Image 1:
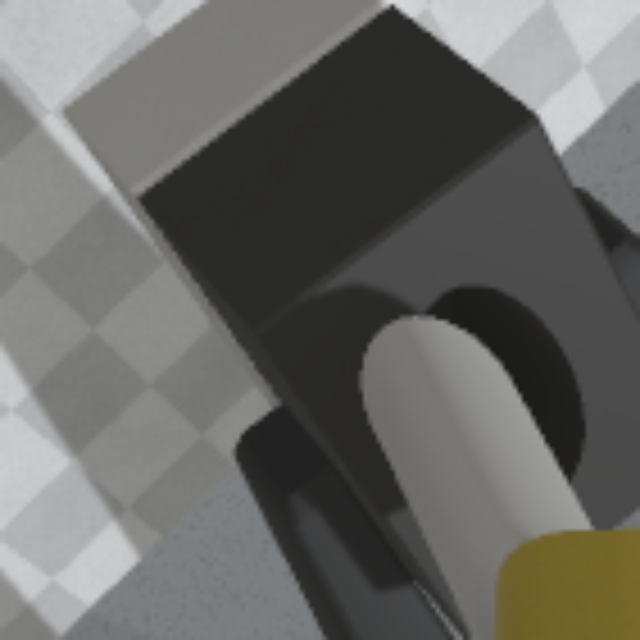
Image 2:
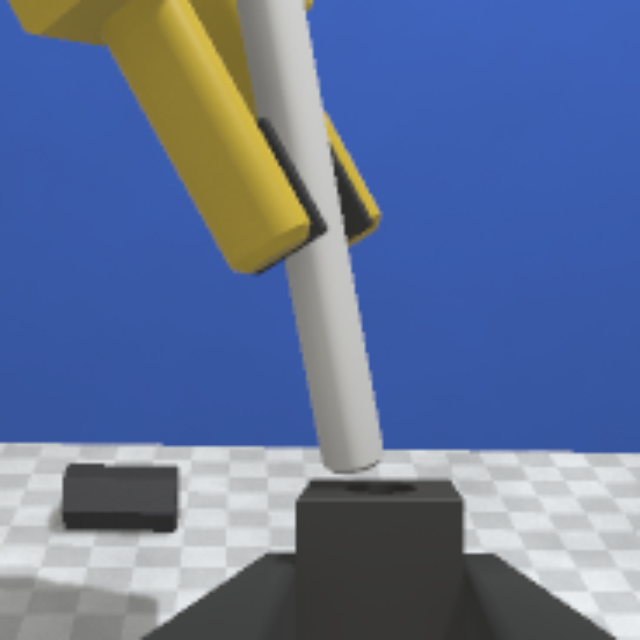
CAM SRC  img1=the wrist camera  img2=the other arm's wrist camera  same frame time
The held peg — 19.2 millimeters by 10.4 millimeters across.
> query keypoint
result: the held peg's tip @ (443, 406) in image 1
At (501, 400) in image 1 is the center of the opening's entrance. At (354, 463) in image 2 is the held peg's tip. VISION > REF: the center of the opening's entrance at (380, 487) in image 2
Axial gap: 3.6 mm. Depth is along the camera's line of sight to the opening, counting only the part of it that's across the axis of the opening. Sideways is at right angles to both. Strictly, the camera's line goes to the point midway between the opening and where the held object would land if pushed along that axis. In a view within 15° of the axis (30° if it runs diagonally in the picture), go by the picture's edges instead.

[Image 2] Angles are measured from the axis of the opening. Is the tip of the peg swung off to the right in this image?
Yes.
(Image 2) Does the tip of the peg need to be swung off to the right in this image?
No.
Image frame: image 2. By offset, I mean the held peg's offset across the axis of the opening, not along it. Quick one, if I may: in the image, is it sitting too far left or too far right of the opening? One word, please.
left
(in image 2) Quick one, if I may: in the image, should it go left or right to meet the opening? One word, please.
right
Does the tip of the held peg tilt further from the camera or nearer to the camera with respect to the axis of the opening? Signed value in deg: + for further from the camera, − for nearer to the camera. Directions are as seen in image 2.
+6
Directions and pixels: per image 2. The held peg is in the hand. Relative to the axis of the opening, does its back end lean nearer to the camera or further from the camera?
Nearer
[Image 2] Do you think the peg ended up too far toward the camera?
No
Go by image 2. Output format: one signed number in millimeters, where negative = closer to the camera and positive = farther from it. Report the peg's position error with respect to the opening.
5.2
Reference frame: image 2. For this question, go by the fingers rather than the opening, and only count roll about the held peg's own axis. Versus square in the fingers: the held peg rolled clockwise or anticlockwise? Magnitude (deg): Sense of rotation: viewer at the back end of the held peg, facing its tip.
Anticlockwise, 22 degrees
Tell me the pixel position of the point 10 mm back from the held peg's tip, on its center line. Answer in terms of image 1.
(488, 493)
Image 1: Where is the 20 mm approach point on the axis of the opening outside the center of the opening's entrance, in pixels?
(624, 522)
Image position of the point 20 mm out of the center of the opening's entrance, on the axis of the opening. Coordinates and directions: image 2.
(381, 365)
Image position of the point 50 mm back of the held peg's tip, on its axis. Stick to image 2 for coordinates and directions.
(299, 162)
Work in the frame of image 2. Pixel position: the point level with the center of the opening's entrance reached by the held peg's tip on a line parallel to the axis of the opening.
(354, 484)
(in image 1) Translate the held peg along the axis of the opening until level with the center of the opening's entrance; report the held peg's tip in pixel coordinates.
(423, 386)
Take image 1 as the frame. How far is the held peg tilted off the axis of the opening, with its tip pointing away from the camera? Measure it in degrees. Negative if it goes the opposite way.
-4
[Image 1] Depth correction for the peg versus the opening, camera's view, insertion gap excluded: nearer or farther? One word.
farther
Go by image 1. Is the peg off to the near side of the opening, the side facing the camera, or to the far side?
near
